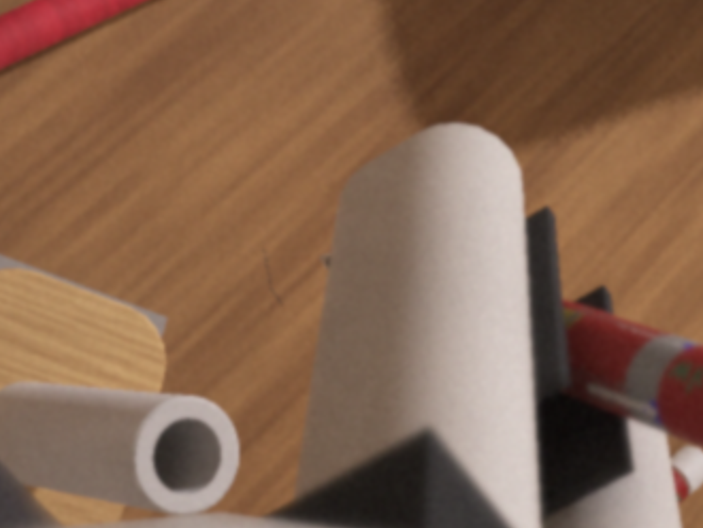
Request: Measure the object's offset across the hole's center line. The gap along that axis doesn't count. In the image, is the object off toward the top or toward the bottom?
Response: Top

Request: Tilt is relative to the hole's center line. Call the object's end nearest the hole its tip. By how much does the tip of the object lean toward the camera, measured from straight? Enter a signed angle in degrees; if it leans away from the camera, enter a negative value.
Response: -4.6°

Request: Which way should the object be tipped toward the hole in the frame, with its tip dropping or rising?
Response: dropping

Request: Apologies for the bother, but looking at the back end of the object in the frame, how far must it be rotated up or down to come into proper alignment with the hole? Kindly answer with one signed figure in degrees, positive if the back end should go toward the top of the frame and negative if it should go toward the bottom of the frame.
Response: +10.9°

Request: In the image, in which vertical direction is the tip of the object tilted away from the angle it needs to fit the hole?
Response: Up

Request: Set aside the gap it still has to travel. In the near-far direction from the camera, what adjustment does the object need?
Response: Move it nearer the camera.

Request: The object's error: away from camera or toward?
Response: Away from the camera.
